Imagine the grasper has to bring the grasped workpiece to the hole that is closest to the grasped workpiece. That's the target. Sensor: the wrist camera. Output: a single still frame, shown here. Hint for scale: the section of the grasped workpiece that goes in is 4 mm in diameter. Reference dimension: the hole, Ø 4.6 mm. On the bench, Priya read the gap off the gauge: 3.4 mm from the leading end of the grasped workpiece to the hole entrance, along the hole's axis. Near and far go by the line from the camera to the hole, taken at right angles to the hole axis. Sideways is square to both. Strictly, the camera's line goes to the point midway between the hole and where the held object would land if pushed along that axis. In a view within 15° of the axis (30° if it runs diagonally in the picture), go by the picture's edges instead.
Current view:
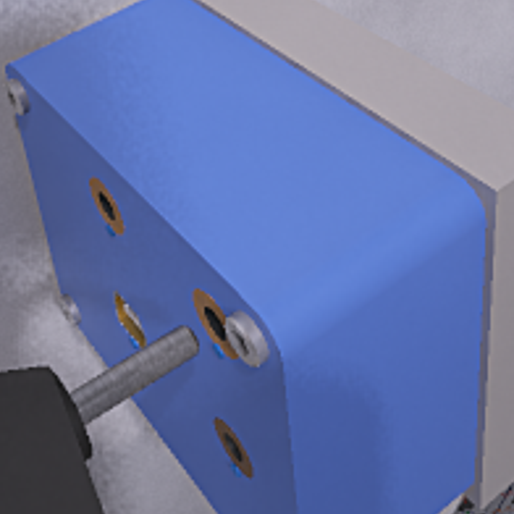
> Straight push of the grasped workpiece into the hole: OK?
Yes. It's lined up and straight, so slide it straight in.
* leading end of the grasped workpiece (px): (193, 337)
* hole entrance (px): (215, 323)
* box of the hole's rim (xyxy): [204, 306, 227, 340]
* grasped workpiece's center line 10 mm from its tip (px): (126, 378)
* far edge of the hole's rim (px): (210, 326)
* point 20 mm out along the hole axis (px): (84, 410)
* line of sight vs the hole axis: 71°
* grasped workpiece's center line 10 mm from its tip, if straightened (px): (128, 379)
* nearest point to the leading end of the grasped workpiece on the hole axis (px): (194, 337)
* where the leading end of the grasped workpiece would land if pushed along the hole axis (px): (214, 323)
